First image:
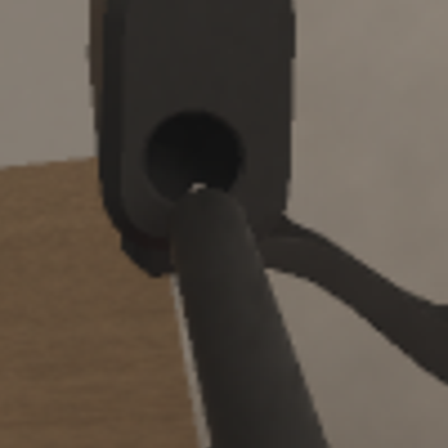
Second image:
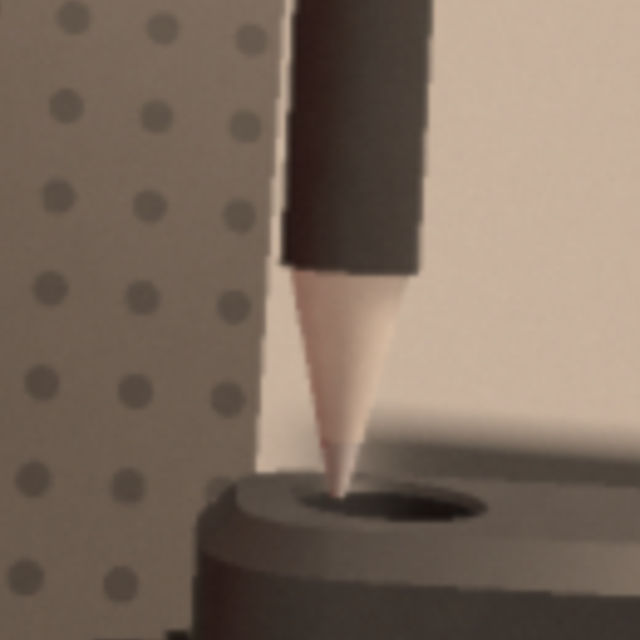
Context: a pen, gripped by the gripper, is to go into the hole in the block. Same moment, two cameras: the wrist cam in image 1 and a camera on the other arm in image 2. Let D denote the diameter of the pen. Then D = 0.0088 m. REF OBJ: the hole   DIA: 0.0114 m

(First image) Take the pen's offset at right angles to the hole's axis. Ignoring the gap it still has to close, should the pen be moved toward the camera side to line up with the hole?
Yes
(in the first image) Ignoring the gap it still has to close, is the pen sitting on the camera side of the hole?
No
